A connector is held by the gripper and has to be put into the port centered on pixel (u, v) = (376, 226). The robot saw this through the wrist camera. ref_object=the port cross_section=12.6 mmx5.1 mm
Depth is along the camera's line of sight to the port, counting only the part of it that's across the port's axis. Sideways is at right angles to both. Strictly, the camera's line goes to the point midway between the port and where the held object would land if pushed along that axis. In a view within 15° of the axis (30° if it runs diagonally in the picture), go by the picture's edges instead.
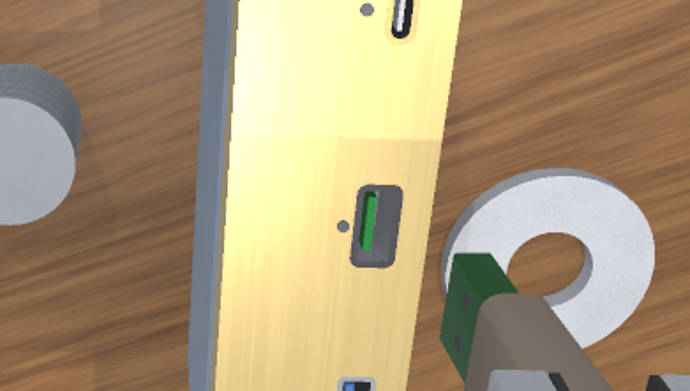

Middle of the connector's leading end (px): (464, 296)
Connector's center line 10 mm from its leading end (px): (494, 344)
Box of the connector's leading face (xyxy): [438, 251, 490, 338]
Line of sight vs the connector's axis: 38 degrees
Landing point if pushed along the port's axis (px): (389, 152)
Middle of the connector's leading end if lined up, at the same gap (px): (443, 388)
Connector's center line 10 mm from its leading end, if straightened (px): (487, 341)

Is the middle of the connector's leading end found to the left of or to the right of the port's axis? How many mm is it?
6.7 mm right

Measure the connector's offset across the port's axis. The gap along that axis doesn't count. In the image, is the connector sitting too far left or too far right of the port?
Right

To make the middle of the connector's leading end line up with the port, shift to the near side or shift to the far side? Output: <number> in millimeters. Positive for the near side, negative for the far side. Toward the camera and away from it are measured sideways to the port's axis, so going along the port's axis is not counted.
-11.1

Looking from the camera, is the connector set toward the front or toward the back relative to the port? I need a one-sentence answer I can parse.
It is set toward the front.

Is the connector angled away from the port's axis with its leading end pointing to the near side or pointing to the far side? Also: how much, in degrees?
4 degrees to the near side

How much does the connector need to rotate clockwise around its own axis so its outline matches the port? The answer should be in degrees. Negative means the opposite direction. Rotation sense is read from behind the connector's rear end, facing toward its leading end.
0

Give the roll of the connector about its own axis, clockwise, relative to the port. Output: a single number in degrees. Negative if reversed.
0
